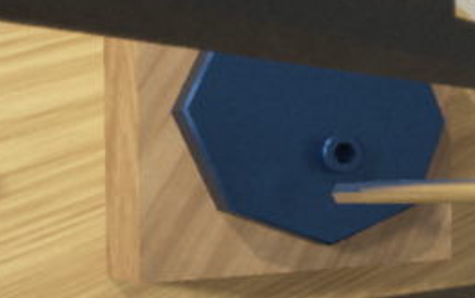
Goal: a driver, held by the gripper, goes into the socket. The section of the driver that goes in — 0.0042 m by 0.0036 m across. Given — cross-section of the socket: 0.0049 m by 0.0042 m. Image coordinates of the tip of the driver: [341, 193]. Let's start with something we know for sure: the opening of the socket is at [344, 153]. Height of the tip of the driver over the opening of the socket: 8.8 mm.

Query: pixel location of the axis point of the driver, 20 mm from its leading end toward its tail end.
[401, 192]

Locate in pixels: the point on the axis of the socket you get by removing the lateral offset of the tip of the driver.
[364, 151]

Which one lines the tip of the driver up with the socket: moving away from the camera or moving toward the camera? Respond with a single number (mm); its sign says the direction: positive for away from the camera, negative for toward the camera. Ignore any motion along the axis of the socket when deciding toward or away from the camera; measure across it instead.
5.0

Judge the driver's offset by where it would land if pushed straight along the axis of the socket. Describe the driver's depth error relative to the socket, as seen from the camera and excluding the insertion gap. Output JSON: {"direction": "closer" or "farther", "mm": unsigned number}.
{"direction": "closer", "mm": 5.0}

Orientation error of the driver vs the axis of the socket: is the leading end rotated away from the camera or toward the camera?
Toward

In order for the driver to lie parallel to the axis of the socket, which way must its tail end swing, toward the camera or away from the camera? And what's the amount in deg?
6° toward
